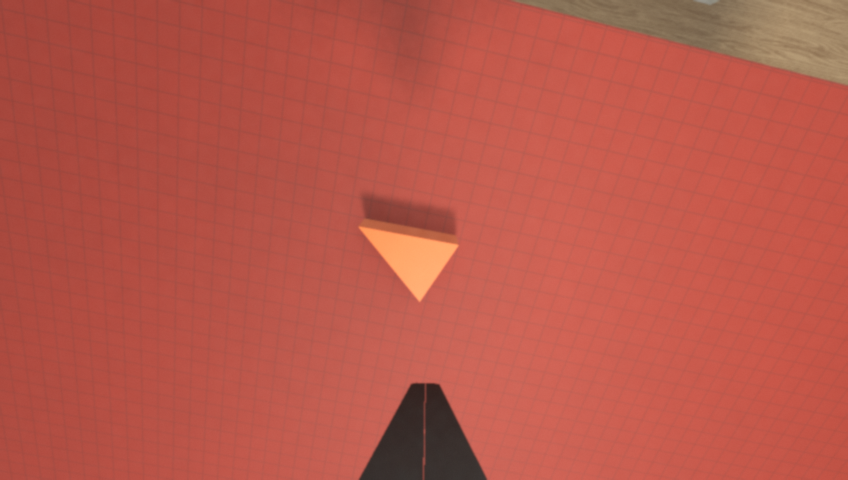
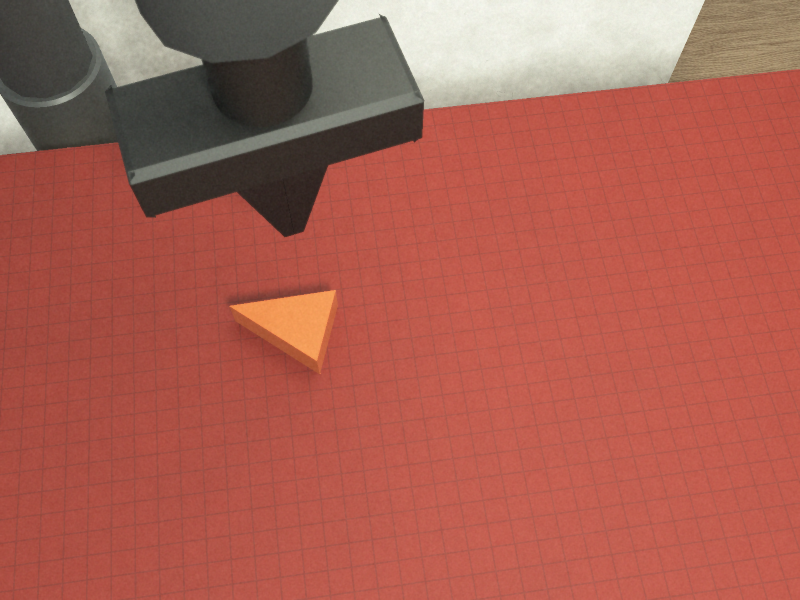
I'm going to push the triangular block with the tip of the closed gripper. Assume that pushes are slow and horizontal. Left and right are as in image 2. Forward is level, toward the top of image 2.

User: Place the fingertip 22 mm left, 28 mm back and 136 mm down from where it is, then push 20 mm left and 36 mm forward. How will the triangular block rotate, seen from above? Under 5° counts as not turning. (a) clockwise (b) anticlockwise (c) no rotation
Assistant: a
